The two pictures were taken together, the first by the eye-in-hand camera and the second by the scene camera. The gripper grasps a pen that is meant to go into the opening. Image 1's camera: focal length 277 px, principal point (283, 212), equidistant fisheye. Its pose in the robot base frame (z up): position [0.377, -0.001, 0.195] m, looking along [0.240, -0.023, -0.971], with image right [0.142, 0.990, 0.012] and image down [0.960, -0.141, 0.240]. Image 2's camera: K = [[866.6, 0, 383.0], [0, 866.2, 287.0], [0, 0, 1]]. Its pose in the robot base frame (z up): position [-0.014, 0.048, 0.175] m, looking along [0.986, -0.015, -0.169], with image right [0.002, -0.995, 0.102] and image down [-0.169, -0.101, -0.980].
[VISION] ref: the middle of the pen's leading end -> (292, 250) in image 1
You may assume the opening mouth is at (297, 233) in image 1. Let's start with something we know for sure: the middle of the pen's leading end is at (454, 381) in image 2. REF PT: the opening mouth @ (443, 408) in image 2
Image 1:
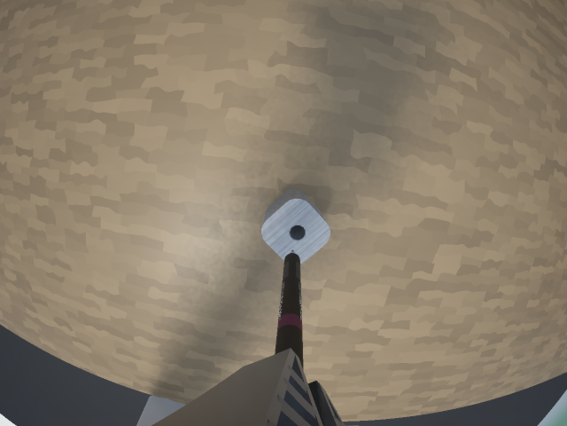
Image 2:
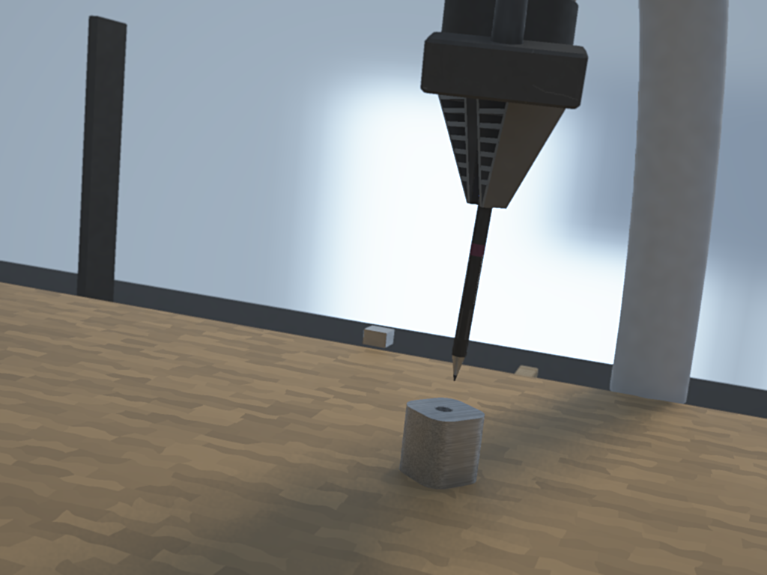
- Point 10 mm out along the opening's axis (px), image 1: (298, 238)
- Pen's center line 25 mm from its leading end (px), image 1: (292, 268)
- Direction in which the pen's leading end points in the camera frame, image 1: [0.04, -0.23, 0.97]
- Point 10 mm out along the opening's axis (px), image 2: (445, 390)
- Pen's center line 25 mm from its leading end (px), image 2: (462, 336)
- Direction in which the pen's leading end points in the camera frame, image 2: [-0.15, 0.97, 0.19]
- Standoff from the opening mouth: 14.4 mm
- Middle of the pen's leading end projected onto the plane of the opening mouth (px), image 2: (451, 406)
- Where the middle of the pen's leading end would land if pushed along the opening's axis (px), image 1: (291, 241)
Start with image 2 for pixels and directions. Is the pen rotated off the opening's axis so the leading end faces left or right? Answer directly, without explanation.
Left
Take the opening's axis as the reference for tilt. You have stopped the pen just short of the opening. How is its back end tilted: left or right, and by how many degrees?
Right, 3°
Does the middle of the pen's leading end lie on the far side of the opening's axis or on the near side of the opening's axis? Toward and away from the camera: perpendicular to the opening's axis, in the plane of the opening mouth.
Far side
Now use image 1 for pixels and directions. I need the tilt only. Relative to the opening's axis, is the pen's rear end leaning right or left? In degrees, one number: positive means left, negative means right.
3
